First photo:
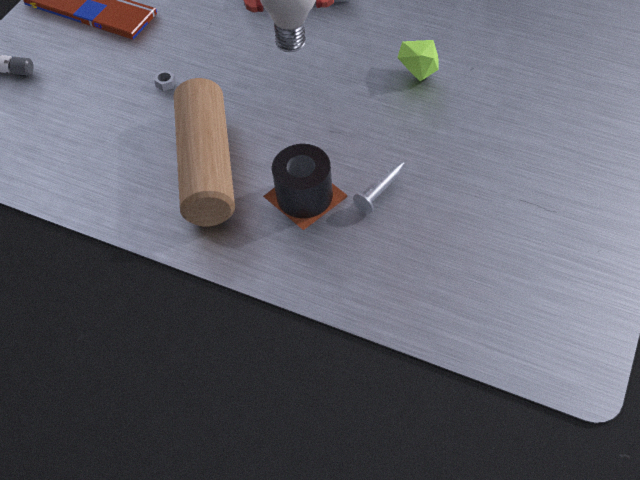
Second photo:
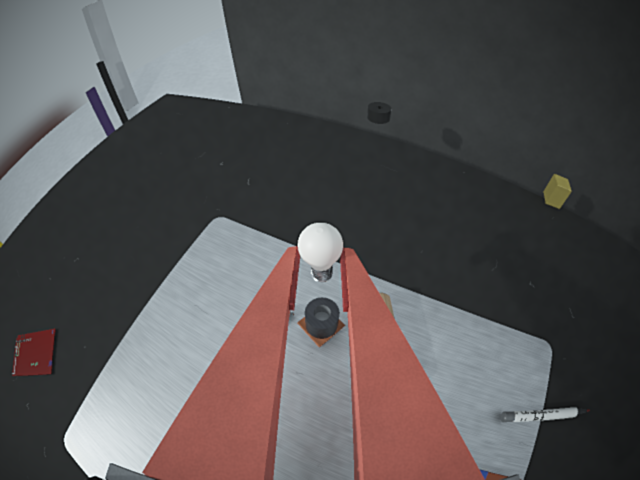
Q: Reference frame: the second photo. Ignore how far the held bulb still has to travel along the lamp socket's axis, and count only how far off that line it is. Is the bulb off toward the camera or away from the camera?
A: toward the camera

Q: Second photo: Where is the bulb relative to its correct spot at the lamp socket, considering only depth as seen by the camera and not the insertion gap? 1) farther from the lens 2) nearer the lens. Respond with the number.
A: 2

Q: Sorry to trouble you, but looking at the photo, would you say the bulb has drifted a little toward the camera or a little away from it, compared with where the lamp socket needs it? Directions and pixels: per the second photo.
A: toward

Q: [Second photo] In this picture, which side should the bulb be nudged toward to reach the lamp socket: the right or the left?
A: It should be nudged toward the right.

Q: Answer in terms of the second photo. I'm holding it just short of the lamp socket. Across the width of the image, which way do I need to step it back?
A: To the right.

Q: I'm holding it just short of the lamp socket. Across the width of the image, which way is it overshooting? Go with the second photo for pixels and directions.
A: To the left.

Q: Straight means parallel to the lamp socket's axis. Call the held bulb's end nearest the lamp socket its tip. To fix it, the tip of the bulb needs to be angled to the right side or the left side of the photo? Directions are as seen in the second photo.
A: It needs to be angled to the left side.

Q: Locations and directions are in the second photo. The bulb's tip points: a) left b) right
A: b
